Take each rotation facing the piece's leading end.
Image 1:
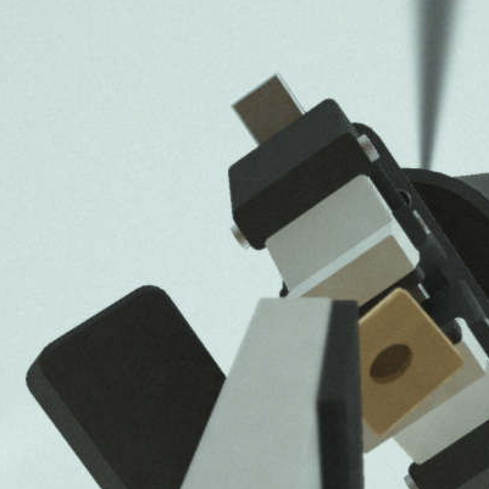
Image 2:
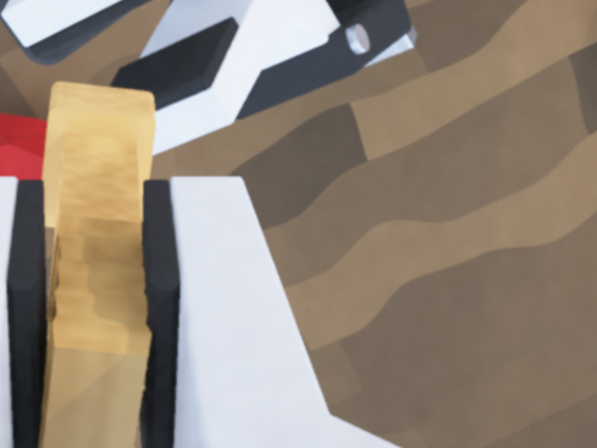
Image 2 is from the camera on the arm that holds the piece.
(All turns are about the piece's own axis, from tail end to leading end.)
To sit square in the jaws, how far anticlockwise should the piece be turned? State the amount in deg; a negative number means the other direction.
-6.6

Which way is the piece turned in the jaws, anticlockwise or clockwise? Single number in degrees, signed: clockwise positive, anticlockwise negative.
-6.6
